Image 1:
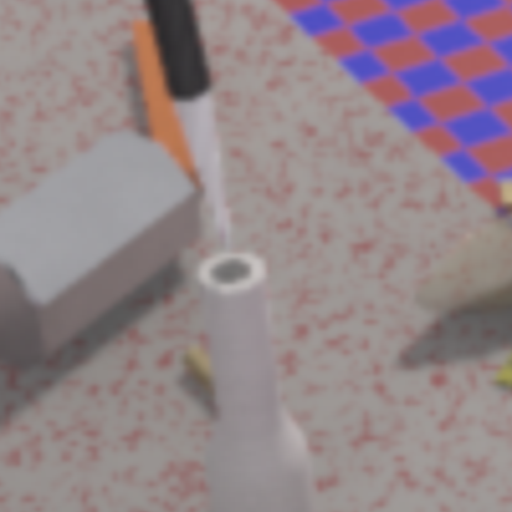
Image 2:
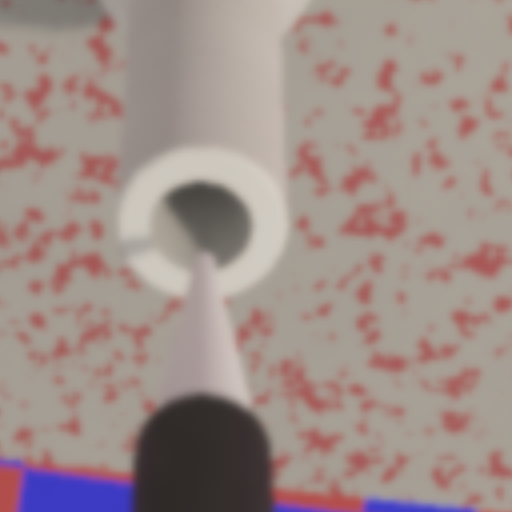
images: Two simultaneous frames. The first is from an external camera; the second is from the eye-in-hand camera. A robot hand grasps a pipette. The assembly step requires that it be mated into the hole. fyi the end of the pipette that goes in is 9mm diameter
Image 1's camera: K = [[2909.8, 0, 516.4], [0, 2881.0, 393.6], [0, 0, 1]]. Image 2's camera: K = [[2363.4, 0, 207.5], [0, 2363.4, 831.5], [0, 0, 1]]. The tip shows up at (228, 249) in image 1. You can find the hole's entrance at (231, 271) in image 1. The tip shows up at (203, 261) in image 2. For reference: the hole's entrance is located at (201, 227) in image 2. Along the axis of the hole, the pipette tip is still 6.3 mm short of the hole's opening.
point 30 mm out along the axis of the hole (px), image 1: (216, 167)
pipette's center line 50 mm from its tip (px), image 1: (182, 57)
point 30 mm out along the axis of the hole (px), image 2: (198, 415)
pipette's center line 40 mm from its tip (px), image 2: (203, 446)
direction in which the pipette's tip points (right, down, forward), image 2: [0.00, -0.56, 0.83]
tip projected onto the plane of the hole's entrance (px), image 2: (204, 225)
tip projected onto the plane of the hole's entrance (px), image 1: (231, 270)
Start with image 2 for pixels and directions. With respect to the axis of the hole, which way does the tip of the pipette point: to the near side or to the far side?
far side
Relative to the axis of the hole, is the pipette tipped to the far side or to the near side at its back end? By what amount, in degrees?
near side, 11°
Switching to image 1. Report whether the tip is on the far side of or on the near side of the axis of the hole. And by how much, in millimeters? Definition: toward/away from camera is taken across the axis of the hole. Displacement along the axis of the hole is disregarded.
far side, 0.3 mm
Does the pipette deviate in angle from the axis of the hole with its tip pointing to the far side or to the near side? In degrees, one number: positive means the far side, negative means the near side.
-10
